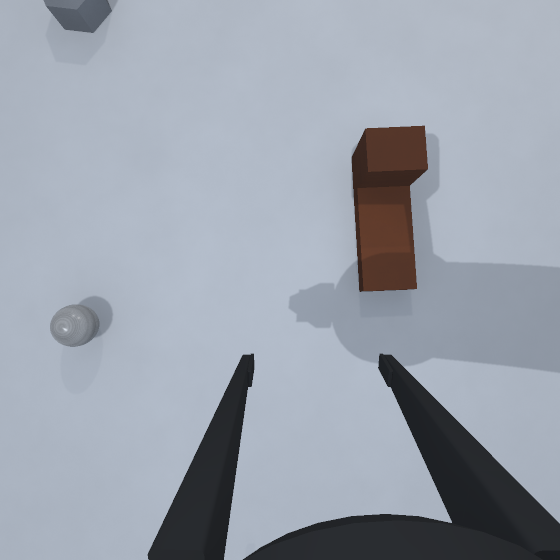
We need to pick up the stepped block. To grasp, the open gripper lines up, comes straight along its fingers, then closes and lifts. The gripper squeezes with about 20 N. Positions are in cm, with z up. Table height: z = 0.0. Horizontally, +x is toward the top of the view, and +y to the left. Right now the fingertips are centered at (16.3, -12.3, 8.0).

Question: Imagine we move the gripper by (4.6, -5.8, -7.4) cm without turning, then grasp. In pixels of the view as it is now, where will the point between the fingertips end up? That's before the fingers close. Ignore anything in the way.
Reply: (387, 275)

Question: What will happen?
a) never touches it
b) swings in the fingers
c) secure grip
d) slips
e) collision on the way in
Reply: c
